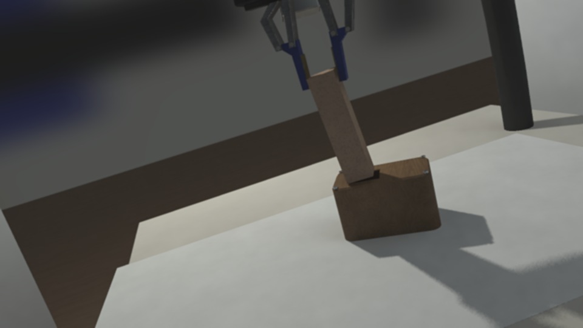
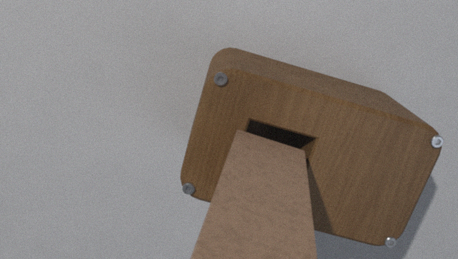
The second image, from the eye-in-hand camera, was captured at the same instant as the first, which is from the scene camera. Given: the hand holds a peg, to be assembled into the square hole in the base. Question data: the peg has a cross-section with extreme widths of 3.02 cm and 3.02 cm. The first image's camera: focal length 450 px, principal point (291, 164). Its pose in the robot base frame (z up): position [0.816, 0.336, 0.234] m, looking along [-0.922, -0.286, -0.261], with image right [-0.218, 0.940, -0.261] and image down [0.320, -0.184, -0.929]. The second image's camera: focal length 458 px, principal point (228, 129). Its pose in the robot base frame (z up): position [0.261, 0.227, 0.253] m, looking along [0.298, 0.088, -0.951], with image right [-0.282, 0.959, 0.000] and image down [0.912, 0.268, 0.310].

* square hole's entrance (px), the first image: (365, 175)
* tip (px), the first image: (361, 175)
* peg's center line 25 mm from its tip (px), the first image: (353, 155)
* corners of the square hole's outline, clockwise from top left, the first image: (354, 173), (379, 169), (378, 178), (351, 183)
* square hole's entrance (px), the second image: (272, 161)
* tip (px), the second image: (260, 171)
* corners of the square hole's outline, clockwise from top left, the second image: (250, 120), (316, 139), (294, 199), (230, 182)
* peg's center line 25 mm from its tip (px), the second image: (256, 194)
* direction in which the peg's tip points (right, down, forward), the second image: [0.12, -0.28, 0.95]
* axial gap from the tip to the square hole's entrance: 3 mm
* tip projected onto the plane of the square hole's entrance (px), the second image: (259, 168)
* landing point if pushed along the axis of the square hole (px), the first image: (361, 178)

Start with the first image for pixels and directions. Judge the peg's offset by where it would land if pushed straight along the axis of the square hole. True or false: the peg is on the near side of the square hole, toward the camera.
True

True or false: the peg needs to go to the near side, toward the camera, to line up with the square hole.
False

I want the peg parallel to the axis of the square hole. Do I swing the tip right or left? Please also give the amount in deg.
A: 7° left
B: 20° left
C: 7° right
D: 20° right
A

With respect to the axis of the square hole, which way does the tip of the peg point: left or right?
right

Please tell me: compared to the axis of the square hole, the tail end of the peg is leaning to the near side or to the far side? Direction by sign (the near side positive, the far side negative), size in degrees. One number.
-1

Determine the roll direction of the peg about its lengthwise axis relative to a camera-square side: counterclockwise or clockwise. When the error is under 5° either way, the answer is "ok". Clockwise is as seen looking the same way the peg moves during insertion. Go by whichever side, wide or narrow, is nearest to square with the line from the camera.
clockwise

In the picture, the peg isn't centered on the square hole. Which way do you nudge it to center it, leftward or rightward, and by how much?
Rightward, 5 mm

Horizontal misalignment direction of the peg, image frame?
left

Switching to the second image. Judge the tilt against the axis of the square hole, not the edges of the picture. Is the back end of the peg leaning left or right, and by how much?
Left, 6°

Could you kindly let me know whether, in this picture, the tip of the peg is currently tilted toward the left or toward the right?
The tip is tilted toward the right.
